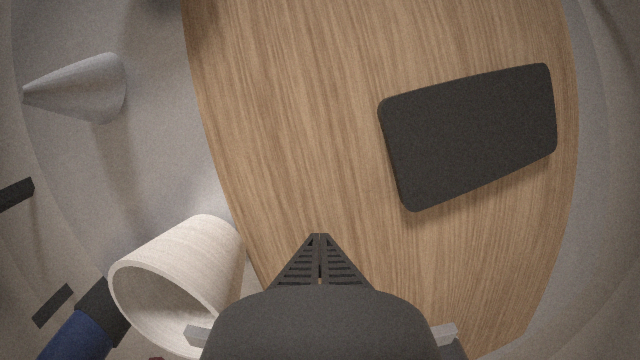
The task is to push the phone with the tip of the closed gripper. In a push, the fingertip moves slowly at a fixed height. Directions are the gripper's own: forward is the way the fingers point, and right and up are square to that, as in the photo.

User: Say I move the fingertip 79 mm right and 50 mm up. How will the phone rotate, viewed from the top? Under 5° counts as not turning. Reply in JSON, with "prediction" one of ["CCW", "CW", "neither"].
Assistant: {"prediction": "neither"}

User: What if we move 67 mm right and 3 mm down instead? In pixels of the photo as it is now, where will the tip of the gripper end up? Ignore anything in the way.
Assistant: (416, 238)

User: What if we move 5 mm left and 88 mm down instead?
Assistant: (314, 323)

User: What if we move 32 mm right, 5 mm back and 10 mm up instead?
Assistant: (370, 229)
